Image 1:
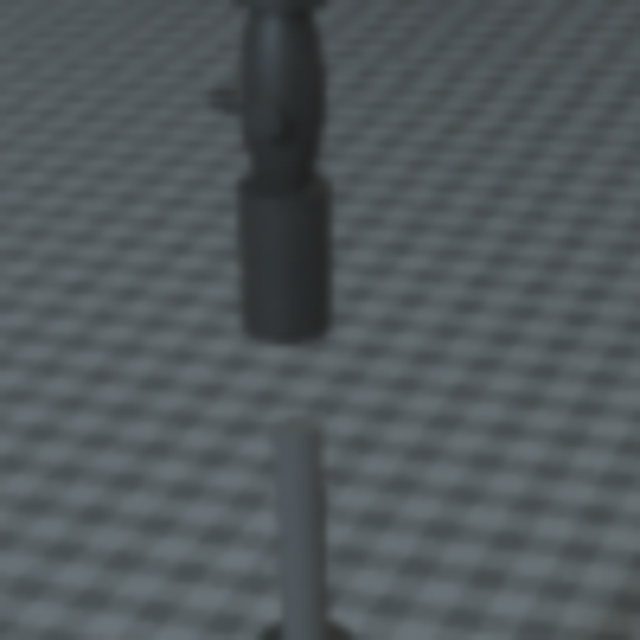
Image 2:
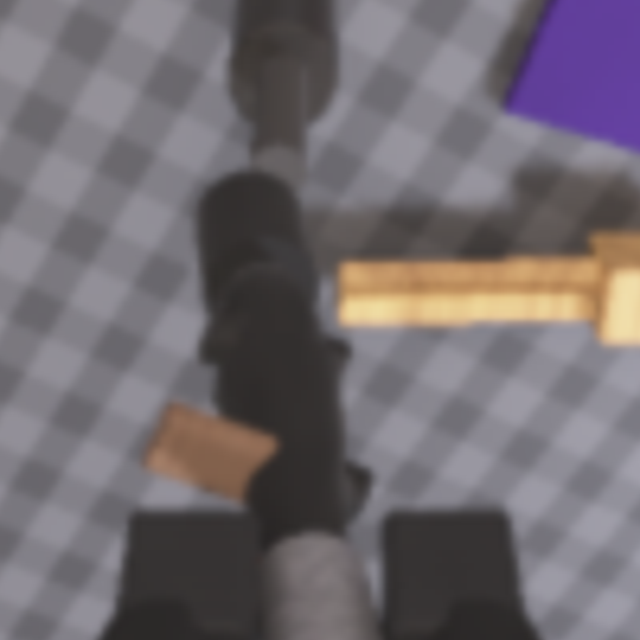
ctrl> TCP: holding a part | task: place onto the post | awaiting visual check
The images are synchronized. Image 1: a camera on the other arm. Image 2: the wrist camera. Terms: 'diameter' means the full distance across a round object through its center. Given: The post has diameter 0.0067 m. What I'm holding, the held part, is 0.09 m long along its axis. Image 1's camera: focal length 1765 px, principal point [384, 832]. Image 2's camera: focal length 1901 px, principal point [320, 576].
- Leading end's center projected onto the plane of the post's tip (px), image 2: [252, 178]
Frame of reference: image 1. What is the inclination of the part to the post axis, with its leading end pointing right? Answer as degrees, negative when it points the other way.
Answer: -1
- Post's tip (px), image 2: [278, 173]
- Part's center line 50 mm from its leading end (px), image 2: [287, 445]
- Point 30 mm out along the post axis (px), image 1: [288, 189]
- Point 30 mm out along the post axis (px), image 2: [272, 286]
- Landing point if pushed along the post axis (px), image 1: [290, 418]
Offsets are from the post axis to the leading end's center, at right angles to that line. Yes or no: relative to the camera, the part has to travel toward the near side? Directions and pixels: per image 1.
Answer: Yes
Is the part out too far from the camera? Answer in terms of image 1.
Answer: Yes
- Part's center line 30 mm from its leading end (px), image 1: [282, 85]
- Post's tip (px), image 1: [297, 425]
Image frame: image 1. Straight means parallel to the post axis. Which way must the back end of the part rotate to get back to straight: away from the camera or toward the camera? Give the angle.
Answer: Away from the camera, 5°
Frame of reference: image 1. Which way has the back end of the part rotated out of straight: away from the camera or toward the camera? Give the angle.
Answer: Toward the camera, 5°
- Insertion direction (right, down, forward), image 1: [0.01, 0.84, 0.54]
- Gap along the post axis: 12.1 mm
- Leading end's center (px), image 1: [286, 327]
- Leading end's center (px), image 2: [249, 220]
